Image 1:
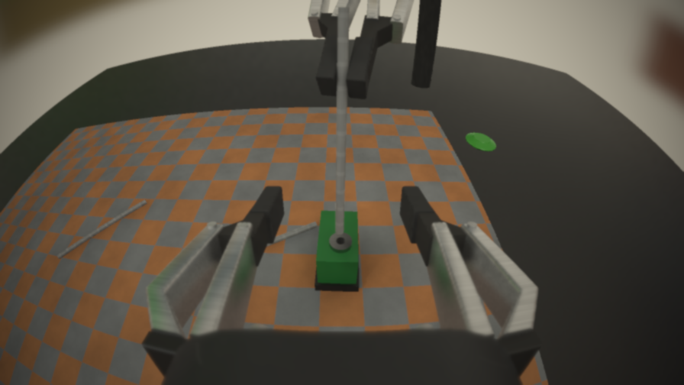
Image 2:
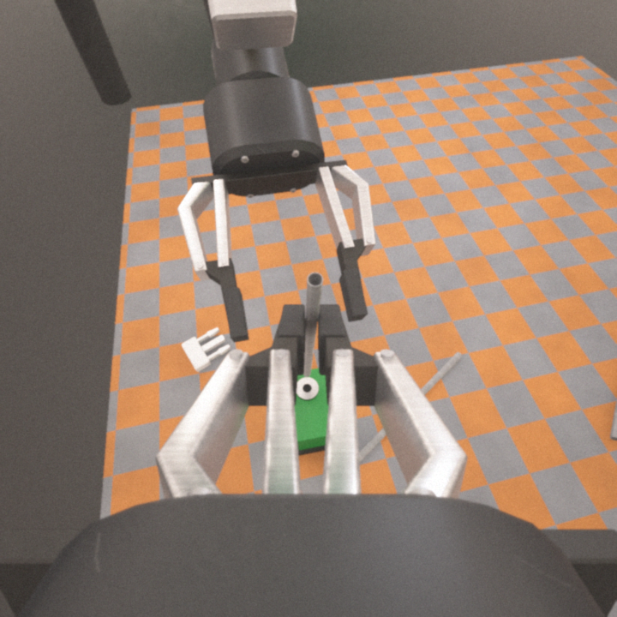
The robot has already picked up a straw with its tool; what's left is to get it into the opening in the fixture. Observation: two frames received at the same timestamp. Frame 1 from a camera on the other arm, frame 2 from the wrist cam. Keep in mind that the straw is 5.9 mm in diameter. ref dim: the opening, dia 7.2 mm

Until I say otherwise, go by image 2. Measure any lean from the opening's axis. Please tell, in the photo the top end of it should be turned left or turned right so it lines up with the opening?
left
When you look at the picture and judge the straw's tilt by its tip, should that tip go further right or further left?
The tip should go further right.
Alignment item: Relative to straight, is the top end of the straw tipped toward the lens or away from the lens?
The top end is tipped 8.8° toward the lens.
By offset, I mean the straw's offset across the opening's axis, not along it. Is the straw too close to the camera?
No.
